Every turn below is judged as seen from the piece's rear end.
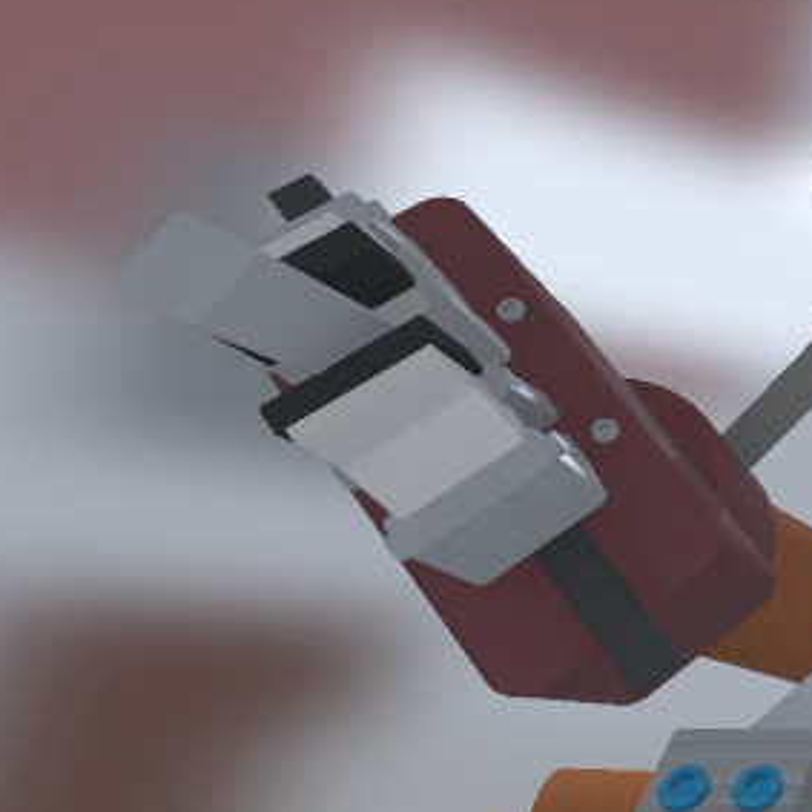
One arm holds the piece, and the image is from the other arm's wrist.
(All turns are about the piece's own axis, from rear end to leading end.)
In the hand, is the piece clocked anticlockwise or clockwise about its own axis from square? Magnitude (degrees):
Clockwise, 22 deg
